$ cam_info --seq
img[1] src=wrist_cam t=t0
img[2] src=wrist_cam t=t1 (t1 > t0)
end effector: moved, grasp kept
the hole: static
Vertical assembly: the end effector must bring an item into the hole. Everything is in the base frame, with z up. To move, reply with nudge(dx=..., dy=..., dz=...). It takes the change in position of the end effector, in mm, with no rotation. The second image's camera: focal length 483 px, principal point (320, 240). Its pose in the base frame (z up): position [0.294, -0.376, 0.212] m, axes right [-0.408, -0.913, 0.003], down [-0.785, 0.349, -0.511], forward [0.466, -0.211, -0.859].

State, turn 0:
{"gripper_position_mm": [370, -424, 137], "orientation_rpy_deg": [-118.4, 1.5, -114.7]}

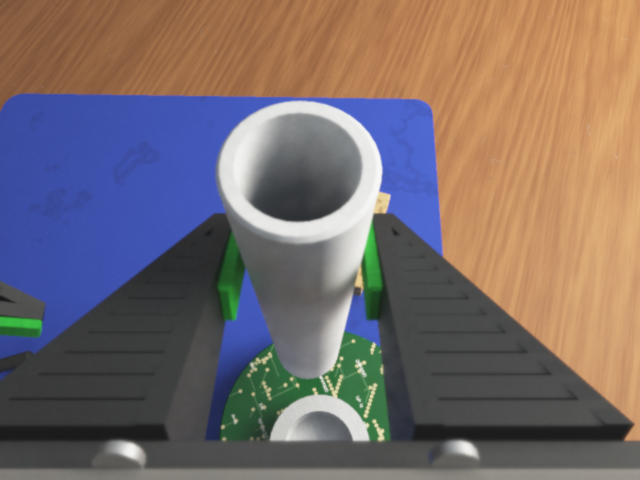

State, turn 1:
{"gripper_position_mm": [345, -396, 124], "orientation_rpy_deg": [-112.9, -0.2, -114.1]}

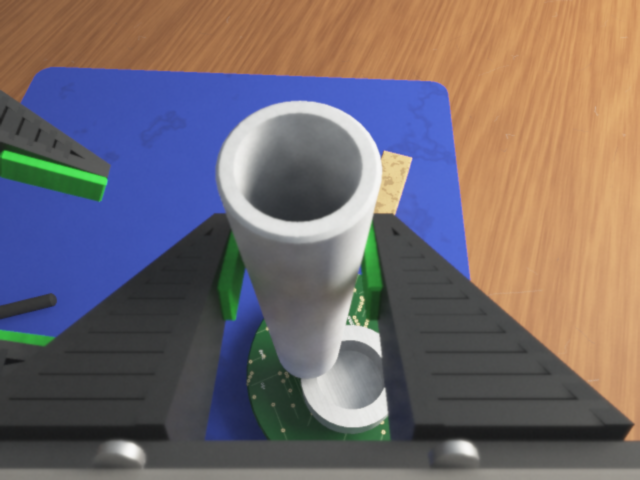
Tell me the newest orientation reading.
[-112.9, -0.2, -114.1]
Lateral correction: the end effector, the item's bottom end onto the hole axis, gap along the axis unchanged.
nudge(dx=-15, dy=-11, dz=0)
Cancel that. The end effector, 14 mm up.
nudge(dx=0, dy=0, dz=14)
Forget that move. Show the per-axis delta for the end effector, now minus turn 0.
[-25, 28, -13]
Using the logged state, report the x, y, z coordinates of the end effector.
[345, -396, 124]
